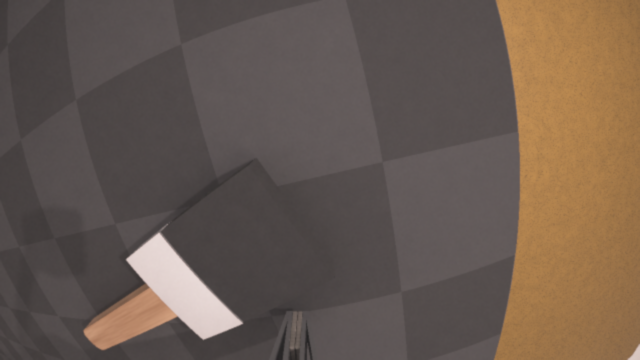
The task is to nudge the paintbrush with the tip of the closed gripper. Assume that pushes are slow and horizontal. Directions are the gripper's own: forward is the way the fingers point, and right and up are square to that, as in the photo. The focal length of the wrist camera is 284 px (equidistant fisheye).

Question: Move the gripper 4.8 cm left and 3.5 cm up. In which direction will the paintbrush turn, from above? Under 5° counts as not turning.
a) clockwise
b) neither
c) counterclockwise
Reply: c
